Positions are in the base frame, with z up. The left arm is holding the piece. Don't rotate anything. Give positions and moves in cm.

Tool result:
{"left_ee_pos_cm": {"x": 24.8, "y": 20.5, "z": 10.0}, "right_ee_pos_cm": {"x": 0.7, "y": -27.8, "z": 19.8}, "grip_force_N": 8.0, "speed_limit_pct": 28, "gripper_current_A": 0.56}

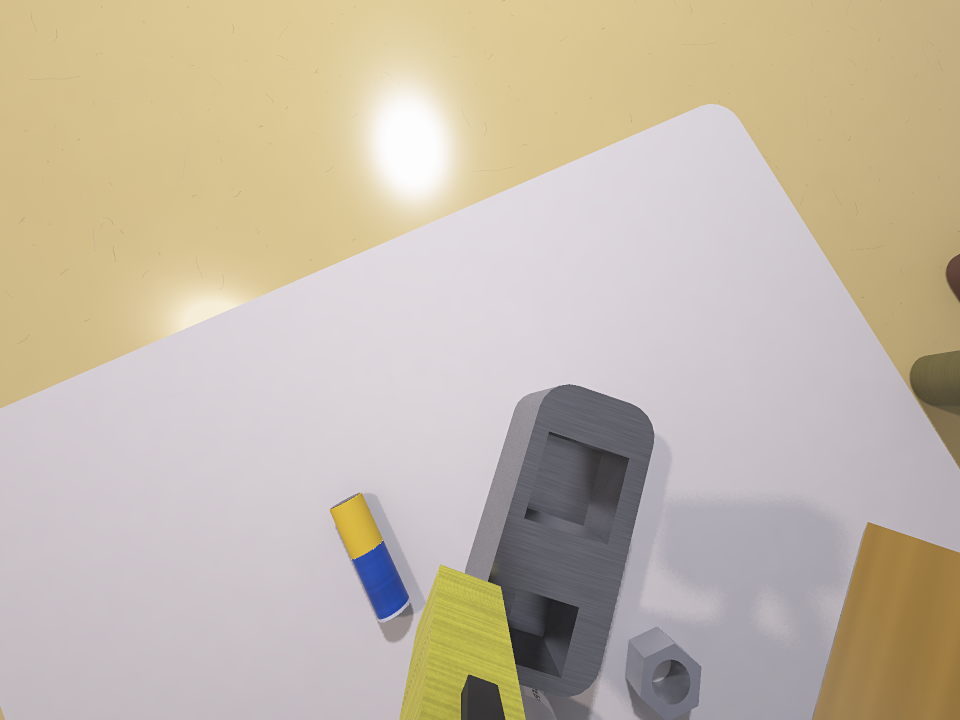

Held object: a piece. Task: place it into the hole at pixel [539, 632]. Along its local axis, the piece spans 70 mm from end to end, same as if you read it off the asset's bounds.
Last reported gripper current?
0.56 A

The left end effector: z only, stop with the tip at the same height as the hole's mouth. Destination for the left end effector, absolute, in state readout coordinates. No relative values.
{"x": 24.8, "y": 20.5, "z": 9.7}

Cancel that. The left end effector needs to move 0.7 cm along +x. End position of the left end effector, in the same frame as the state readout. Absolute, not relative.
{"x": 25.5, "y": 20.5, "z": 10.0}
